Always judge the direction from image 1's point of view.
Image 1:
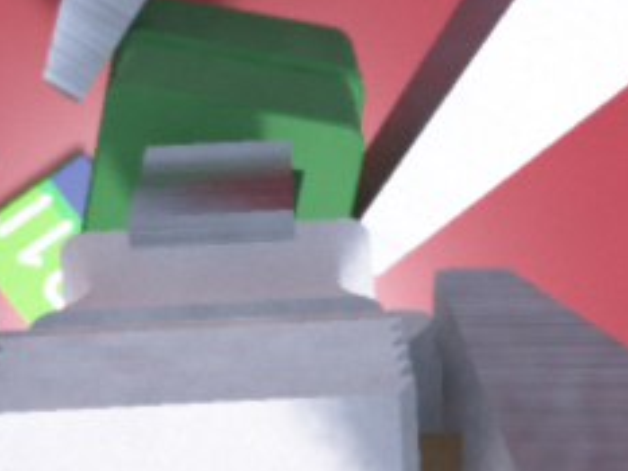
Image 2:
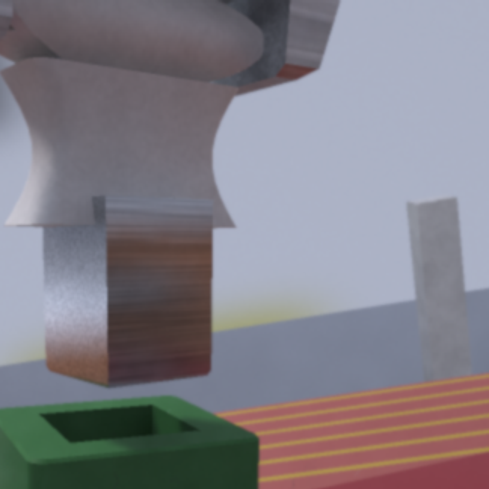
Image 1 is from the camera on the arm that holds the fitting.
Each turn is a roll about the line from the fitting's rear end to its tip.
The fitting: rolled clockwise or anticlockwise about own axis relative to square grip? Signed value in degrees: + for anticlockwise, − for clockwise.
+3
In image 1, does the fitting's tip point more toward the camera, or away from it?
away
